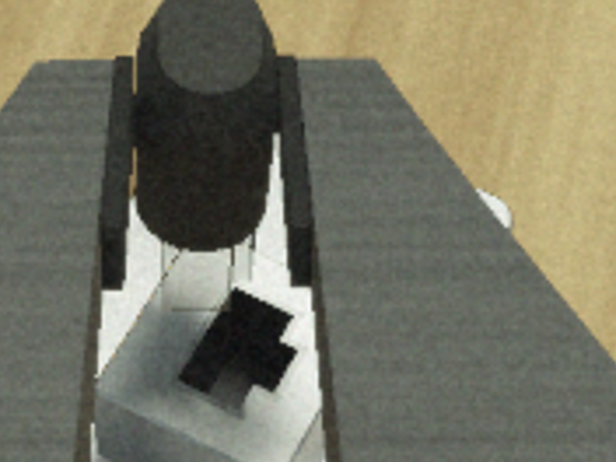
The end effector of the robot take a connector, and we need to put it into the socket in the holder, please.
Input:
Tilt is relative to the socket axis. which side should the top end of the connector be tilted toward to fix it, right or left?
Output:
left
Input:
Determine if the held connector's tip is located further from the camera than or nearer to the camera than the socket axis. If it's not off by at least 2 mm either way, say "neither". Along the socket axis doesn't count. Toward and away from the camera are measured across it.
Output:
Further
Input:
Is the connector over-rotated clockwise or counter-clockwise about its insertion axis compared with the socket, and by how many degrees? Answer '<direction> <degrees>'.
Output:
counter-clockwise 29.4
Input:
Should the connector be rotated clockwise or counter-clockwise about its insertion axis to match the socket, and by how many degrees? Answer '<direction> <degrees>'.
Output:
clockwise 29.4
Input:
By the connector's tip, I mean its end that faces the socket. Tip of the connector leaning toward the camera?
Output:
Yes
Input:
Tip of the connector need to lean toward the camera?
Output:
No
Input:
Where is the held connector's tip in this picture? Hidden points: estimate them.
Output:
(194, 260)
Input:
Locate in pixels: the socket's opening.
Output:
(236, 347)
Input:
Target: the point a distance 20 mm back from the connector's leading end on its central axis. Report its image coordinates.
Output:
(202, 142)
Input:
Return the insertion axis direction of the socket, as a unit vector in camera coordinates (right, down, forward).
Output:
[-0.01, 0.62, 0.79]
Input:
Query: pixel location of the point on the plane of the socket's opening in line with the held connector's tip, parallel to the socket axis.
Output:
(195, 317)
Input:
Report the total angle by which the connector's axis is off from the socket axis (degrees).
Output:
3.5
